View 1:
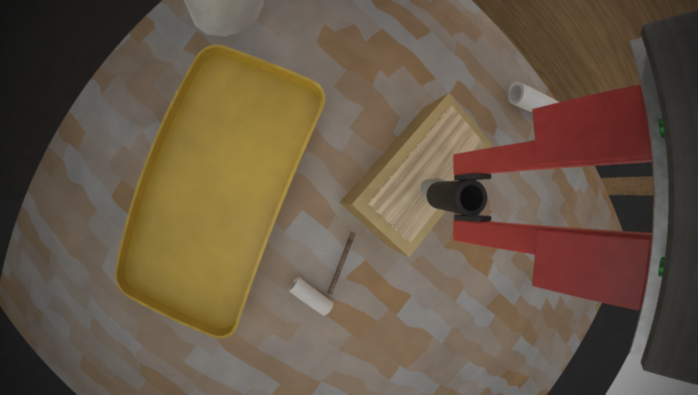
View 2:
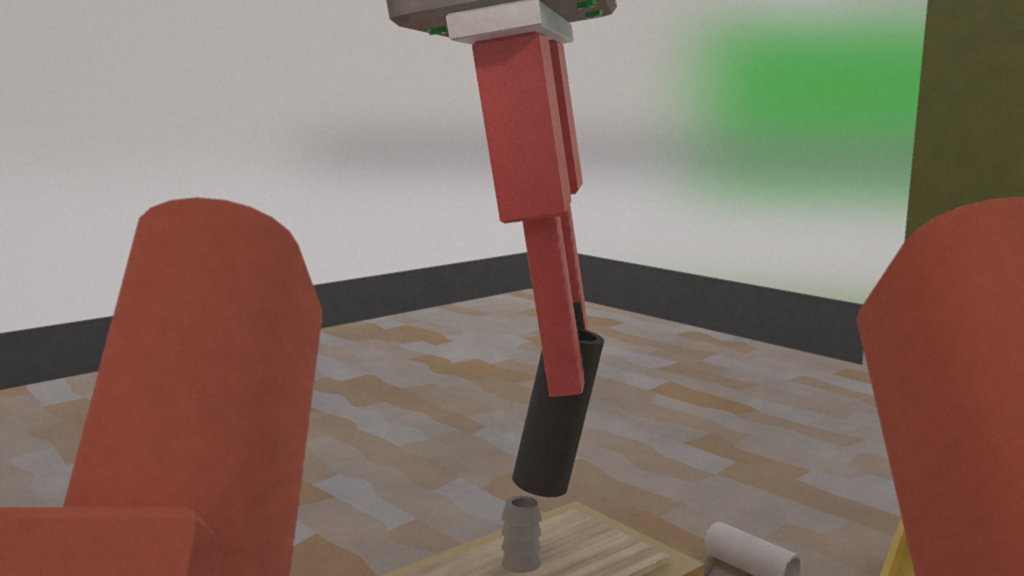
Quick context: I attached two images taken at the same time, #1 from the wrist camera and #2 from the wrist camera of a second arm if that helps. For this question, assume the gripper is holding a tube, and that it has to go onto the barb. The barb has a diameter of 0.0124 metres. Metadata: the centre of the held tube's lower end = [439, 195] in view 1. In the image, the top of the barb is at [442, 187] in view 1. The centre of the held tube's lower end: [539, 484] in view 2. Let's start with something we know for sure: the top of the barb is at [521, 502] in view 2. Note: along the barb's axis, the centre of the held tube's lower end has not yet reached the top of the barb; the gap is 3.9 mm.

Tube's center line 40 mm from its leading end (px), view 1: [464, 197]
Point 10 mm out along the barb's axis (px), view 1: [450, 186]
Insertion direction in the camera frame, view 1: [-0.22, -0.01, 0.97]
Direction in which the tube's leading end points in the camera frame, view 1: [-0.02, -0.03, 1.00]
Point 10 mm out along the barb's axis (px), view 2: [521, 471]
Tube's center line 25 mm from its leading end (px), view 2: [557, 409]
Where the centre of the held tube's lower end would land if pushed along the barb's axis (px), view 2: [539, 496]
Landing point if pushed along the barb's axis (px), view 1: [436, 195]
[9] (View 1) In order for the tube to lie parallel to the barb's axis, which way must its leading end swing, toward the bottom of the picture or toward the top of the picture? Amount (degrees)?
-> Down, 1 degree
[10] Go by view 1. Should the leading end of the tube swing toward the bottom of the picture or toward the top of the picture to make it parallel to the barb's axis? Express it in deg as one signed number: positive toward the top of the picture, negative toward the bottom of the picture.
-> -1
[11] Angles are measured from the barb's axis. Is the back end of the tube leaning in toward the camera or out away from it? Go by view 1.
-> toward
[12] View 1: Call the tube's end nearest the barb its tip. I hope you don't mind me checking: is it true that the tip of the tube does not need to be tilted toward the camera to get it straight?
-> No
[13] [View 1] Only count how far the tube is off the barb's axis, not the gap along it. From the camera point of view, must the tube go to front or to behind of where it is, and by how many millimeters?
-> To behind, 5 mm
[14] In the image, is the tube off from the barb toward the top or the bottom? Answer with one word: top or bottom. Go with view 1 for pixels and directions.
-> bottom
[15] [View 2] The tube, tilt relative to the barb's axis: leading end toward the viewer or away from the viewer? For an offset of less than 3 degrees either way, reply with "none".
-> none
